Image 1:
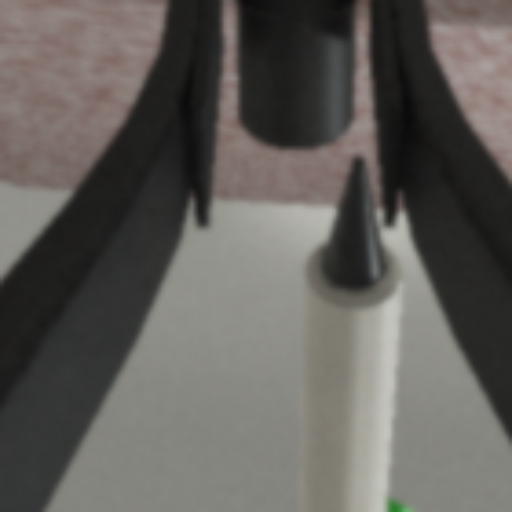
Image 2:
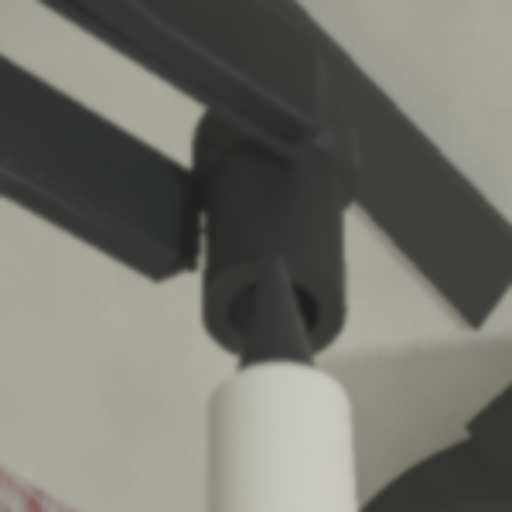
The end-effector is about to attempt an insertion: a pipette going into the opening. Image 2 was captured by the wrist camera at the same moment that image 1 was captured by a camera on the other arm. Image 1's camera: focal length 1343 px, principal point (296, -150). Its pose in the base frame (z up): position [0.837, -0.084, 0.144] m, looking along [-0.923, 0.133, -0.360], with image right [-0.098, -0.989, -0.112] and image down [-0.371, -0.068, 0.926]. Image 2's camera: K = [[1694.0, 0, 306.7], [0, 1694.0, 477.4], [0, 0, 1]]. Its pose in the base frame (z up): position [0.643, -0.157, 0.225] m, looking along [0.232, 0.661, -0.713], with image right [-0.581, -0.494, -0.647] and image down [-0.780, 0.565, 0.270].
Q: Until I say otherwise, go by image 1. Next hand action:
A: Swing the pipette's rear end 2° to the near side, pivoting on its tip. Shift the pipette 6.9 mm left and 5.0 mm to the far side. Then guide it straight in.
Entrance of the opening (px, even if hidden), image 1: (296, 112)
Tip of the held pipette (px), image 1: (358, 160)
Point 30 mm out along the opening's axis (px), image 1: (296, 312)
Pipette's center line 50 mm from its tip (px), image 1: (344, 461)
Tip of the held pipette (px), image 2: (272, 259)
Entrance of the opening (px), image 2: (273, 313)
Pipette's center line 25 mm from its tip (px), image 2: (280, 498)
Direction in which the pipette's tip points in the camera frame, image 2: [-0.04, -0.79, 0.62]
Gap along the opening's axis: 2.3 mm
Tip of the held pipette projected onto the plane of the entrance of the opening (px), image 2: (272, 240)
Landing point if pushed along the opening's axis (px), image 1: (359, 143)
